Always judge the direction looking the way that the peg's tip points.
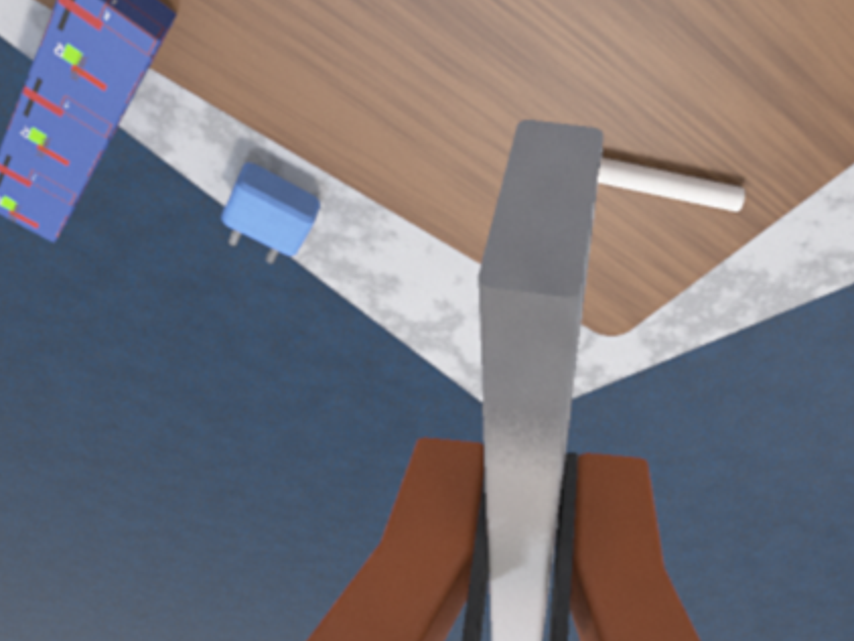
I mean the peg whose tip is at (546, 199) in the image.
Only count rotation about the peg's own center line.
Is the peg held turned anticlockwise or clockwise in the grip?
Anticlockwise
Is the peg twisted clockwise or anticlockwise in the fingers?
Anticlockwise
